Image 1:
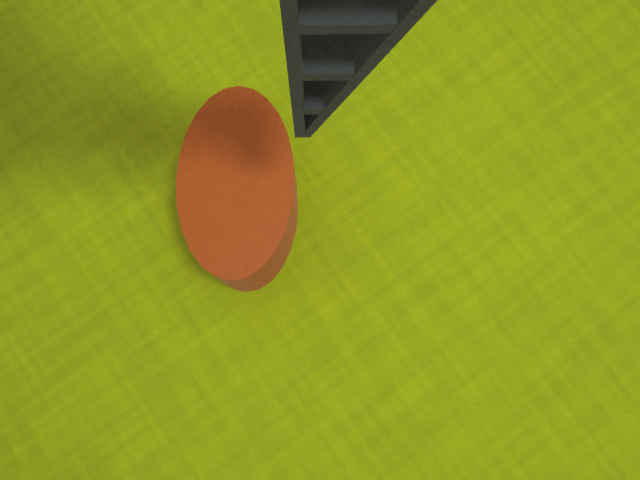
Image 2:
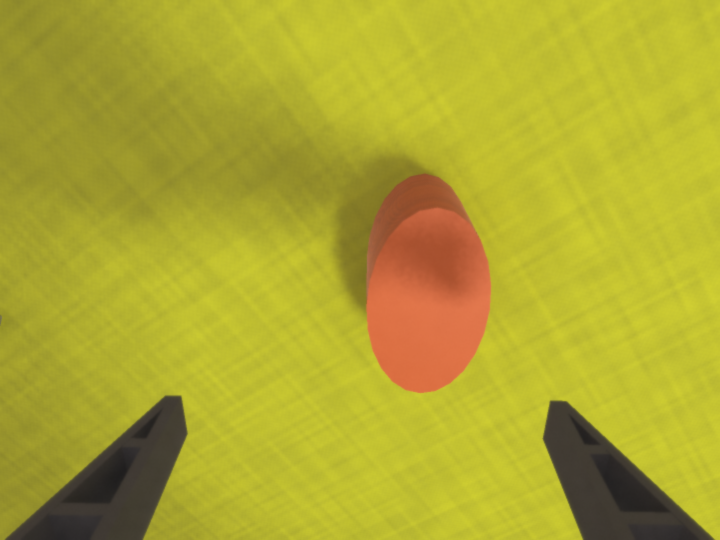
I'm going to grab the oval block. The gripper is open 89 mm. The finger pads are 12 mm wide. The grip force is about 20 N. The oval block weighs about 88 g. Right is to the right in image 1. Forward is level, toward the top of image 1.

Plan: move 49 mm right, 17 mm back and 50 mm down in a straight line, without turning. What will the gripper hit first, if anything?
Nothing
